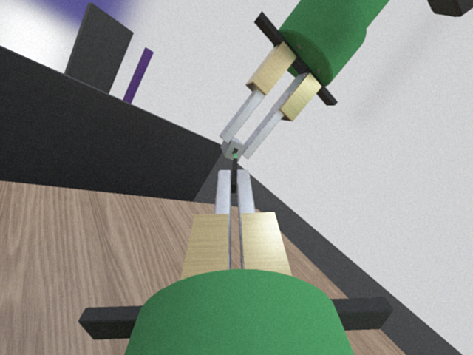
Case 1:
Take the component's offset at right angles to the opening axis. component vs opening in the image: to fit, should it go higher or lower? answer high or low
high
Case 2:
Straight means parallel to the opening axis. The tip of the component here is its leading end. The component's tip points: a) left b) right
b
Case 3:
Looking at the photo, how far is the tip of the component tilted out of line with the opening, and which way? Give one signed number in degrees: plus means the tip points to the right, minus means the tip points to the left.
11°
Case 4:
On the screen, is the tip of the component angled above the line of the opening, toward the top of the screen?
Yes
